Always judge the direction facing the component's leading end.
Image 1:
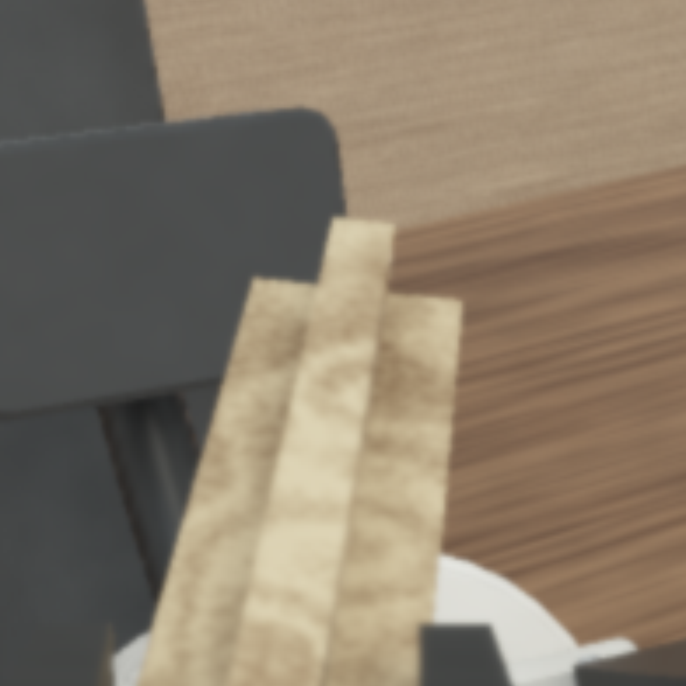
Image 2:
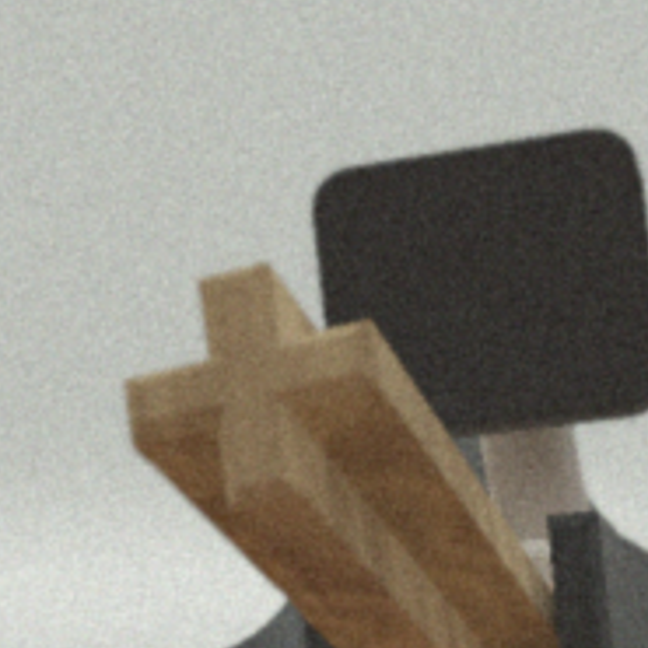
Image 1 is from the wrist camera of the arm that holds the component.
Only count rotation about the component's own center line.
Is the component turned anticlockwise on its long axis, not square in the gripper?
Yes
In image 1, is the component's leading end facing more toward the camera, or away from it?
Away
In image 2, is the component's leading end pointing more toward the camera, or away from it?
Toward
